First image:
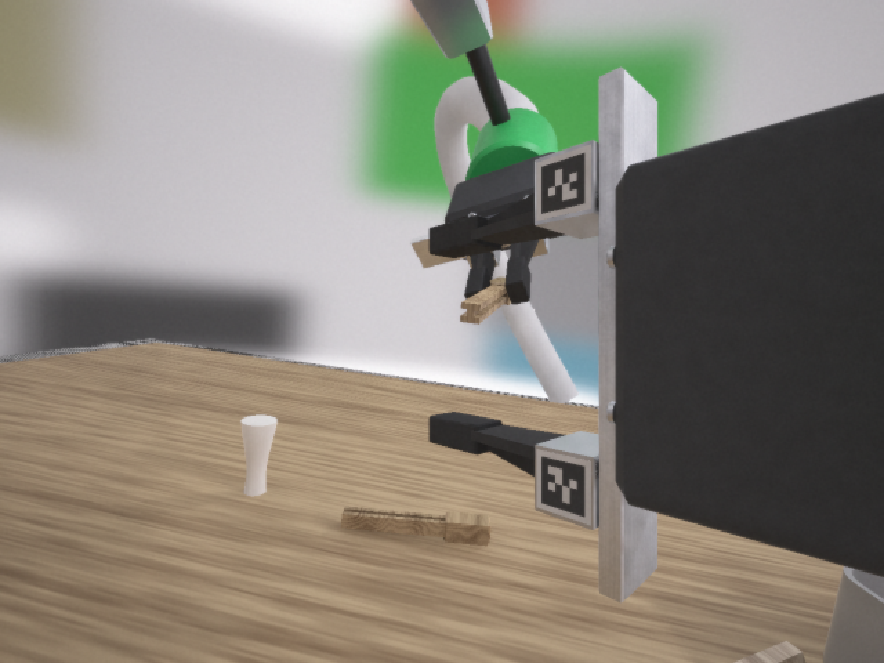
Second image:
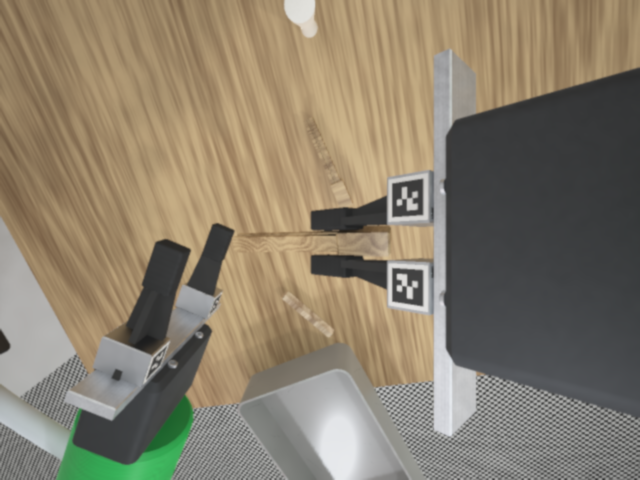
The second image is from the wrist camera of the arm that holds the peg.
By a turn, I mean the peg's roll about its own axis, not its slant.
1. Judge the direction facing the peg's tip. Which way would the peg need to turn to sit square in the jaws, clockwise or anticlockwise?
anticlockwise
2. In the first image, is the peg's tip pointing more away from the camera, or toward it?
toward
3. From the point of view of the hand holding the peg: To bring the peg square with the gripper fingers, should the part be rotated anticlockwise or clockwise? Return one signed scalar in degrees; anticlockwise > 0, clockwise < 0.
-19
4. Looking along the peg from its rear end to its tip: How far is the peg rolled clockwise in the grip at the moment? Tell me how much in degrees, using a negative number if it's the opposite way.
-19
